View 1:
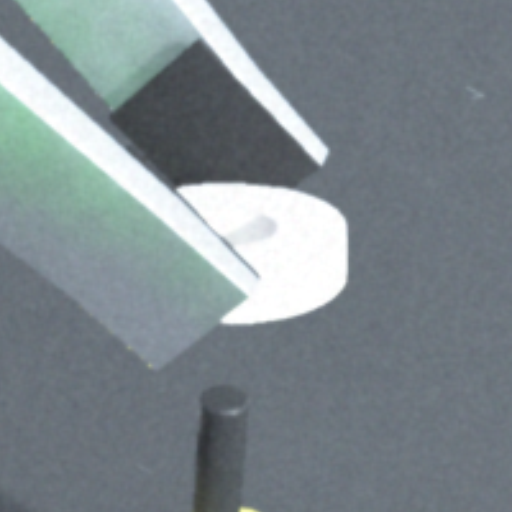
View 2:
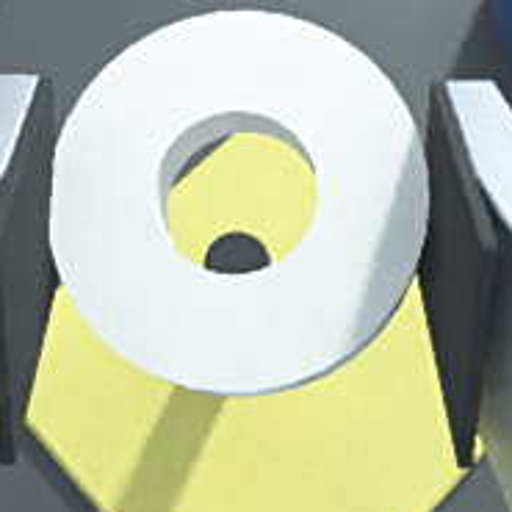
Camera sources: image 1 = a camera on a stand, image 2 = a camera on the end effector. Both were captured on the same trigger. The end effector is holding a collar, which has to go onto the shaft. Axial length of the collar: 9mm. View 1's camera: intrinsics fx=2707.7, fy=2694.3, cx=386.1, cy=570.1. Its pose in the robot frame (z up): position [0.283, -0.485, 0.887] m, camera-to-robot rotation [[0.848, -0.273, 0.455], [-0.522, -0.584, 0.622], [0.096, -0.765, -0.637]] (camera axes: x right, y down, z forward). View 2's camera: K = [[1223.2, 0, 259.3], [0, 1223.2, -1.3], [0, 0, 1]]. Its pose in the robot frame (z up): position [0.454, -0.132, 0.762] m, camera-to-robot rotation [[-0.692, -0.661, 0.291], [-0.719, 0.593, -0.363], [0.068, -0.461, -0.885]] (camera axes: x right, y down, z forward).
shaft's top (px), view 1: (225, 397)
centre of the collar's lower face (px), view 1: (229, 275)
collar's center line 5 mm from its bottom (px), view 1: (229, 247)
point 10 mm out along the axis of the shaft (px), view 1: (228, 350)
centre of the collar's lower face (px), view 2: (244, 208)
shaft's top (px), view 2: (237, 263)
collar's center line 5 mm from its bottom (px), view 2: (239, 198)
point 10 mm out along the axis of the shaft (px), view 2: (242, 240)
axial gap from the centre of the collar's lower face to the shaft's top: 24.6 mm
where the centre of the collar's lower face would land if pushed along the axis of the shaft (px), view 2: (233, 269)
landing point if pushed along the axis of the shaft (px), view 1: (221, 394)
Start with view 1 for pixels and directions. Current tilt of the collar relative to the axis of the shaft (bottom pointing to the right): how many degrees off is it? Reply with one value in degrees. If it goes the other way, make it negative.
+4
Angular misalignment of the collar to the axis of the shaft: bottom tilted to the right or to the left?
right
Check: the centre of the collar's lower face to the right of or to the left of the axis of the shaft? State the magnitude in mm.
0.7 mm left
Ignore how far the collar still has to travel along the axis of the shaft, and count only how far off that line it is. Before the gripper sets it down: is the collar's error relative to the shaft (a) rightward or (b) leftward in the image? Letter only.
b
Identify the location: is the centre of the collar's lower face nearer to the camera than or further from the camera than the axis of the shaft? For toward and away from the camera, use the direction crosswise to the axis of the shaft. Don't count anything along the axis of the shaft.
further
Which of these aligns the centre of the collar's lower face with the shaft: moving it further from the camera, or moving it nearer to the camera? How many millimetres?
0.7 mm nearer
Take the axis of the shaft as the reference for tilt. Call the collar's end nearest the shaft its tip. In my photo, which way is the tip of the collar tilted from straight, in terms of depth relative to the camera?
Toward the camera
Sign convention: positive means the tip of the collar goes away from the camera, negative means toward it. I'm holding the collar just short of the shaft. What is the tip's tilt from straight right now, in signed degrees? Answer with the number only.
-10
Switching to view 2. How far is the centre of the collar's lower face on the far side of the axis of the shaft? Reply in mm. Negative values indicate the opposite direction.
-0.9
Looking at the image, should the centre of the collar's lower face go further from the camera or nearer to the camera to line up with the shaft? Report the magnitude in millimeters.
0.9 mm further
